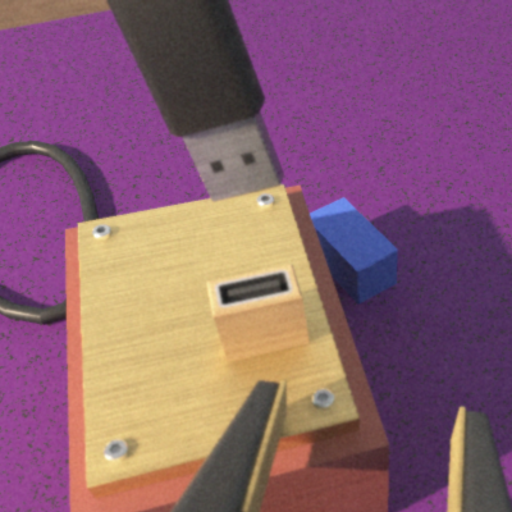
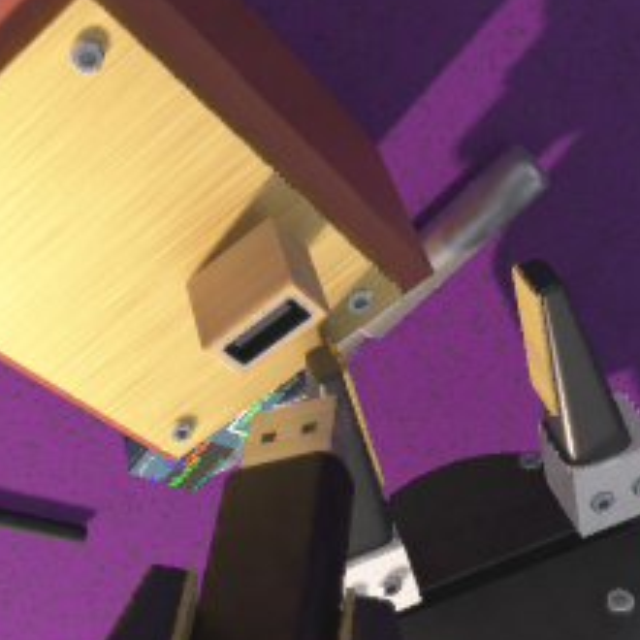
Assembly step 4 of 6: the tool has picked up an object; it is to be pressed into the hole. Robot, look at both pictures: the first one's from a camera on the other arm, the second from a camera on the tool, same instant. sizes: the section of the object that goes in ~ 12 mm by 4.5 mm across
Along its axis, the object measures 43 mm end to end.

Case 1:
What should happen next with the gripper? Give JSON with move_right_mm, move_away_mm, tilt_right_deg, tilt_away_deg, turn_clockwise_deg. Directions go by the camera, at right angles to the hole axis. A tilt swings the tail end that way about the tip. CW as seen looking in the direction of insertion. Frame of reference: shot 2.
{"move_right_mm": -1.1, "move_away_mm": 4.3, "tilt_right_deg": 17, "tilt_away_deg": 11, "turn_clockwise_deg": -16}
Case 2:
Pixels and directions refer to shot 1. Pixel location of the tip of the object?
x=249, y=188
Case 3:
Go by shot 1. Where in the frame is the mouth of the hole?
x=253, y=288
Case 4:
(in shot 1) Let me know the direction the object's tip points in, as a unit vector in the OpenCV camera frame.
[0.26, 0.75, 0.61]
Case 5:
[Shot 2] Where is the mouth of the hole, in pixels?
x=266, y=332
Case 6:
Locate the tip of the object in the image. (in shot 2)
x=300, y=415
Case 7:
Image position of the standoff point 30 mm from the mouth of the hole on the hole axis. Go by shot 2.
x=317, y=499
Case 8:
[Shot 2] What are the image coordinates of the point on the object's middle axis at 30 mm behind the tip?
x=270, y=599
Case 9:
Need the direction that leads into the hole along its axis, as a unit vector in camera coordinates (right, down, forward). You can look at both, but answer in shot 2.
[-0.22, -0.77, 0.60]
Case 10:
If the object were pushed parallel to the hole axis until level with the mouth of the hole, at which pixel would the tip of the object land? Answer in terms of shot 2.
x=267, y=308
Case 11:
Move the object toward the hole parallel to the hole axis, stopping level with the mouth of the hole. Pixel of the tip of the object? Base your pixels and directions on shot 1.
x=265, y=272
